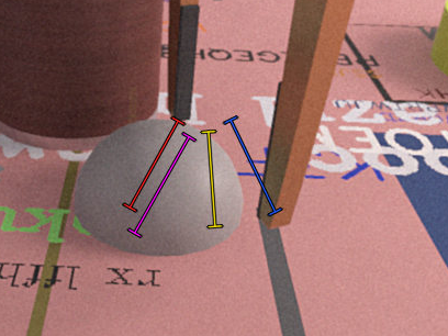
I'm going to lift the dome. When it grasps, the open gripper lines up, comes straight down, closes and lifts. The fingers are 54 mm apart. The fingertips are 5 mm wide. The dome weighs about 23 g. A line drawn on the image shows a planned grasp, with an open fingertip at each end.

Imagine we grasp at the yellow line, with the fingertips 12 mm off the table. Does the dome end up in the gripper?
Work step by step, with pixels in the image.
Open fingertips: (215, 226) and (208, 131)
Way in: clear.
The fingers overlap it by 11 mm from their tips.
They meet a corner or a slope.
That's too steep for friction to hold.
Answer: No.
